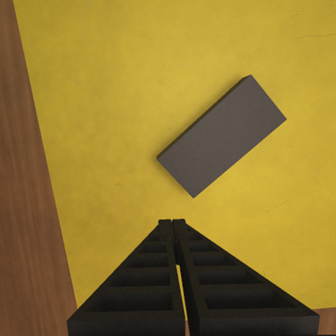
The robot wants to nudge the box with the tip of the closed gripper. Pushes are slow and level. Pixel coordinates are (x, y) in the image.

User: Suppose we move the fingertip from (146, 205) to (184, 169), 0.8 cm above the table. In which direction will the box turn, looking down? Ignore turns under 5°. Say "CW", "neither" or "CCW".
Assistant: neither
